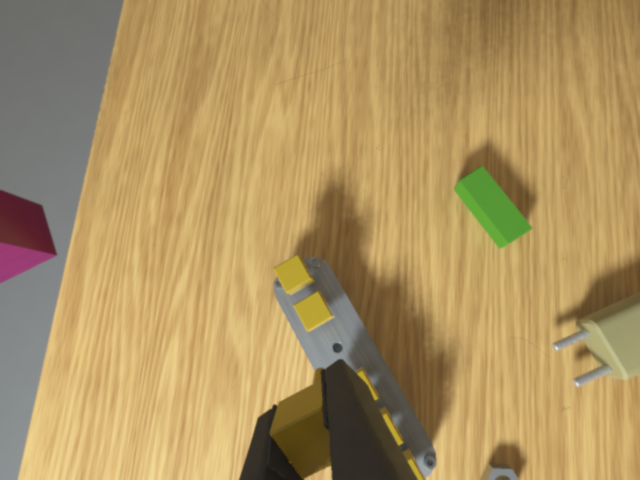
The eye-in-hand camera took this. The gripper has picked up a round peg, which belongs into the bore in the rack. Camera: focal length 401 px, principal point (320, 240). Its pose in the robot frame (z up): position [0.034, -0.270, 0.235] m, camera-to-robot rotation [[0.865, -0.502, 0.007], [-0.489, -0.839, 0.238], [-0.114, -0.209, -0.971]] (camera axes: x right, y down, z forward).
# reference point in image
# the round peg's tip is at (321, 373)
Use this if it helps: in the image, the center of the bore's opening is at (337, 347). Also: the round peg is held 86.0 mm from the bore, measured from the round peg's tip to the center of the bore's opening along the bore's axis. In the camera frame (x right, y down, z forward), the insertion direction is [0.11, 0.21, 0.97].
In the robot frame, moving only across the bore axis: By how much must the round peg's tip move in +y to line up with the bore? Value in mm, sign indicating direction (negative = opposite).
3.6

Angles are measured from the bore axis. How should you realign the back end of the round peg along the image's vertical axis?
Tilt it up

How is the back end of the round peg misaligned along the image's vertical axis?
Tilted down

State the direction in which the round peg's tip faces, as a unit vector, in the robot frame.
[0.17, 0.36, -0.92]

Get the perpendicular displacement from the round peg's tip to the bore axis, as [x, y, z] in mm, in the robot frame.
[0.9, 3.6, 0.0]

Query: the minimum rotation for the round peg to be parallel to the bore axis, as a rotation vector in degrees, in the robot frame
[-21, 10, 0]

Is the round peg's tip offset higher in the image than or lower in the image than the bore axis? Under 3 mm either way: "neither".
lower

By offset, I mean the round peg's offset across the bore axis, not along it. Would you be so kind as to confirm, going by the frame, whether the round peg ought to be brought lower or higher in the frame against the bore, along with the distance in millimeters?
Higher, 3.6 mm

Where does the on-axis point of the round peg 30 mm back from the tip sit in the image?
(312, 439)

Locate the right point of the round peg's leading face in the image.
(328, 373)

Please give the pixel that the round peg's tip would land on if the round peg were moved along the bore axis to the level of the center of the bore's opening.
(339, 354)

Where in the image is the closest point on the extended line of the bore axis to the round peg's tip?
(317, 361)
